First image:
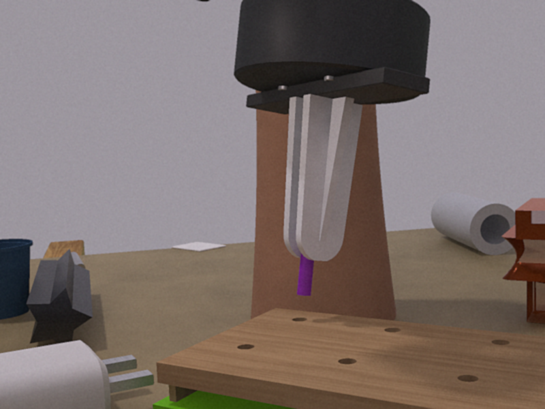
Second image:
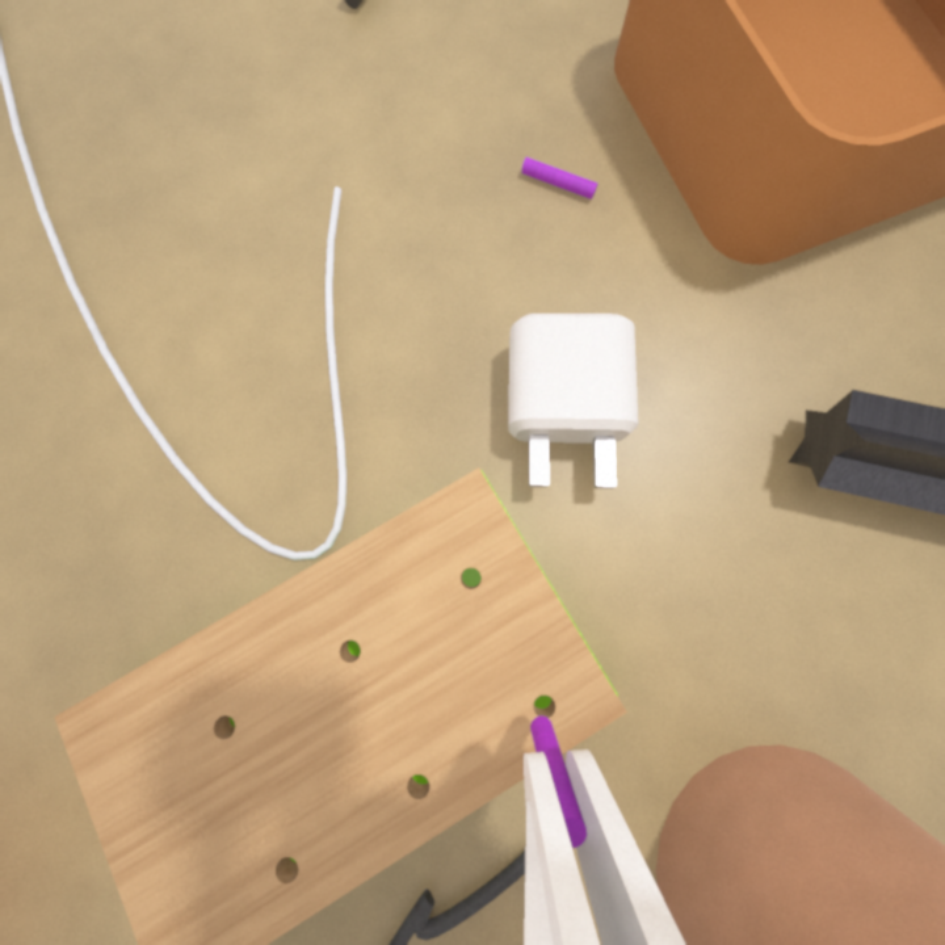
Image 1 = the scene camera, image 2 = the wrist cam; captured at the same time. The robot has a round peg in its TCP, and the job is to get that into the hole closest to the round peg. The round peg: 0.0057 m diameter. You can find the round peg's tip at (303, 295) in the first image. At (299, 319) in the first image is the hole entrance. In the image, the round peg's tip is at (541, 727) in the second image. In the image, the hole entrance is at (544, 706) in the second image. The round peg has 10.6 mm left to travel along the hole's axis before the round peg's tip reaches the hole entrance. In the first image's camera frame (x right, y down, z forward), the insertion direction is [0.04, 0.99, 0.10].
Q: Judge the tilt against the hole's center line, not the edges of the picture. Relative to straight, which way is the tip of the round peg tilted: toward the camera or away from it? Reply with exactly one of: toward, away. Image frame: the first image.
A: toward

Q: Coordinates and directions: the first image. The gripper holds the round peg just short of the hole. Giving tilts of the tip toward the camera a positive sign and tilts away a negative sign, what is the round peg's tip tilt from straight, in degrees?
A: +8°

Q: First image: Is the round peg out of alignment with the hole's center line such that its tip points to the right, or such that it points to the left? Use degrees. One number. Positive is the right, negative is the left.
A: -8

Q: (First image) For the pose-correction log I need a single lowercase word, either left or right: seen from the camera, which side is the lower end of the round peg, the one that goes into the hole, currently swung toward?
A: left

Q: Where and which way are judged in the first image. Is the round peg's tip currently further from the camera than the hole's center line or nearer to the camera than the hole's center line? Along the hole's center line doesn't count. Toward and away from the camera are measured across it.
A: nearer

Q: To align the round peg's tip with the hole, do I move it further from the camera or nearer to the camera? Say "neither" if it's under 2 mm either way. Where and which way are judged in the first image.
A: neither
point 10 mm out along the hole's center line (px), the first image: (298, 295)
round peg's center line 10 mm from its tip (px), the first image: (306, 270)
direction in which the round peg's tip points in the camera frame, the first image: [-0.10, 1.00, -0.03]
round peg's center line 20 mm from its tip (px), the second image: (558, 786)
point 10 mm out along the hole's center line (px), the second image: (549, 721)
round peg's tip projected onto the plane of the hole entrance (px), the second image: (536, 711)
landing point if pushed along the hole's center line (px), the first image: (304, 320)
